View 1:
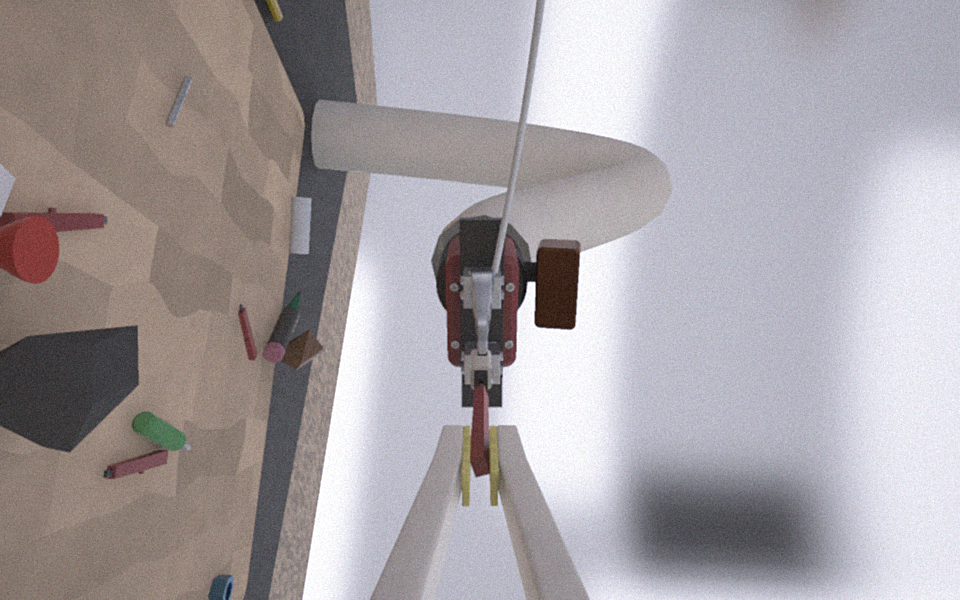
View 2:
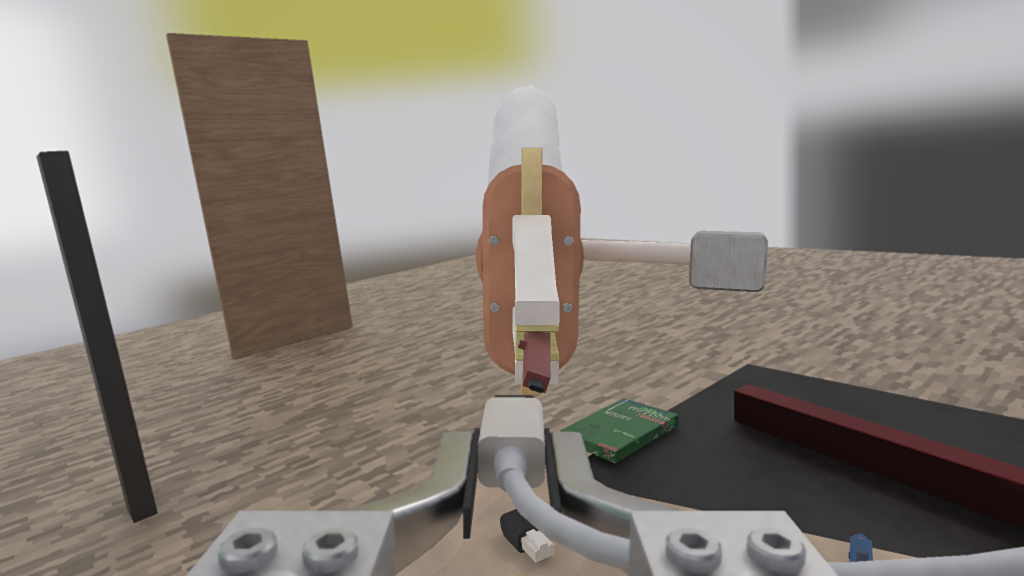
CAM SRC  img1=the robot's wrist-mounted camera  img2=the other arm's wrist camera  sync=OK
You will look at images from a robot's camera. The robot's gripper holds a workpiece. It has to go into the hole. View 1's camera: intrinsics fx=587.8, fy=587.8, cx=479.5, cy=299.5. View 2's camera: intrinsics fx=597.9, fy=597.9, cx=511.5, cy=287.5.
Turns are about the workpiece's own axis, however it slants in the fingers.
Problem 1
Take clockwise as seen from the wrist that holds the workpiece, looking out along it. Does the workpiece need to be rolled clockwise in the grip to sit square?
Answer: yes
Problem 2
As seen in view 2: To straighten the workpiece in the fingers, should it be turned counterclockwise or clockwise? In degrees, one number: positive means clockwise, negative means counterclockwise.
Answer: -18
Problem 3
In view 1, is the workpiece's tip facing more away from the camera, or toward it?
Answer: away
